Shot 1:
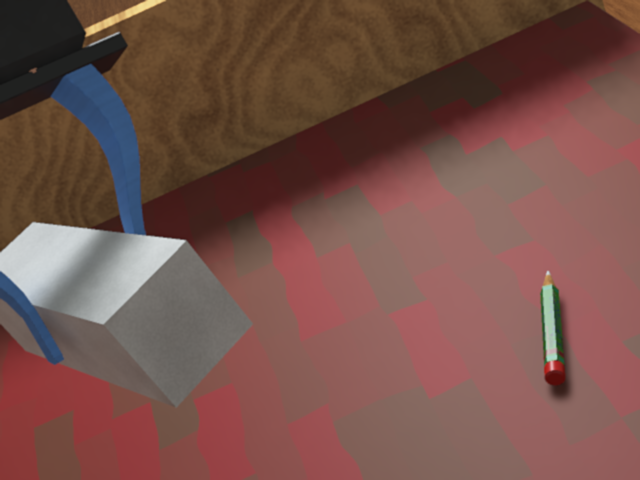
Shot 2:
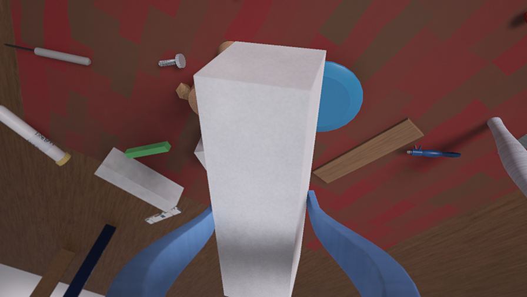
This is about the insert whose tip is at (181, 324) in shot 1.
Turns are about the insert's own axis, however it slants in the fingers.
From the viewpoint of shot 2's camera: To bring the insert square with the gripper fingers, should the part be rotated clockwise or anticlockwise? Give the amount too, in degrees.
16 deg anticlockwise
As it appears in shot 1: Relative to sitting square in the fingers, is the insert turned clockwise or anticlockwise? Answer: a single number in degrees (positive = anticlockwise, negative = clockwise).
16
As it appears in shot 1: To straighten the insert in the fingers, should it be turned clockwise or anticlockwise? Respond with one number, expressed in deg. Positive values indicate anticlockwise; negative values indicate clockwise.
-16
